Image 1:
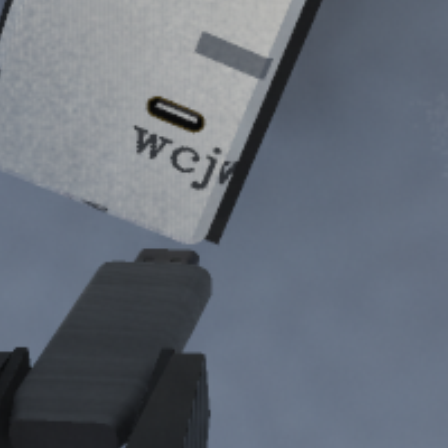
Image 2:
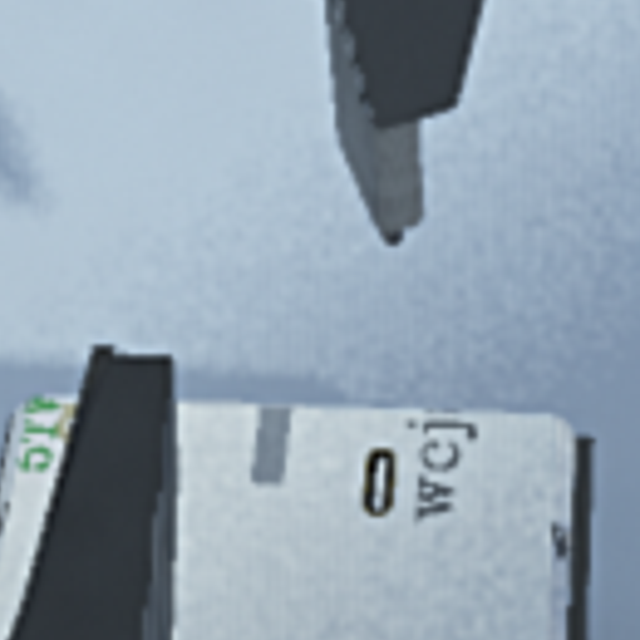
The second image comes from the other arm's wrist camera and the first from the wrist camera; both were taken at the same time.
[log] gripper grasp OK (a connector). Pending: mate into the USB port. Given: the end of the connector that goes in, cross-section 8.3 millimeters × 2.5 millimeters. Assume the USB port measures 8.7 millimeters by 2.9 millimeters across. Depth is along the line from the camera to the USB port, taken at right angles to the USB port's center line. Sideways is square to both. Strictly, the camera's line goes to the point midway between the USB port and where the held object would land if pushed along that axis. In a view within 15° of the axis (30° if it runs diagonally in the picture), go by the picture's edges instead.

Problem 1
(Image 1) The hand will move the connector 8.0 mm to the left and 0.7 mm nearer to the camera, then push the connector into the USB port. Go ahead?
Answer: Not yet. Swing the connector's tail end 3° to the right, pivoting on its leading end. Twist it 24° clockwise, as seen from its tail end. Then make that move, and slide it straight in.

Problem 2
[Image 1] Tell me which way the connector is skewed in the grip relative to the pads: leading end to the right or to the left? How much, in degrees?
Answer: Right, 4°
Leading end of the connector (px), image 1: (169, 256)
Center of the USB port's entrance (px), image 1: (175, 114)
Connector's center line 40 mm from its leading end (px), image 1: (76, 415)
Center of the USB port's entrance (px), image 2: (379, 481)
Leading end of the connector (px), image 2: (383, 216)
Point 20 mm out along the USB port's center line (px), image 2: (373, 380)
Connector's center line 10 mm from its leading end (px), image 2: (379, 161)
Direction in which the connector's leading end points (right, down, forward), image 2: [-0.01, 0.62, 0.78]
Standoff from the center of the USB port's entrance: 38.9 mm
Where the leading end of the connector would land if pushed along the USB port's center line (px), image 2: (395, 424)
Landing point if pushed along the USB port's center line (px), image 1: (221, 140)

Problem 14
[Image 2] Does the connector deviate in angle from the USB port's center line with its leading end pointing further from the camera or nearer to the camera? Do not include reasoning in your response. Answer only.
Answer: Further
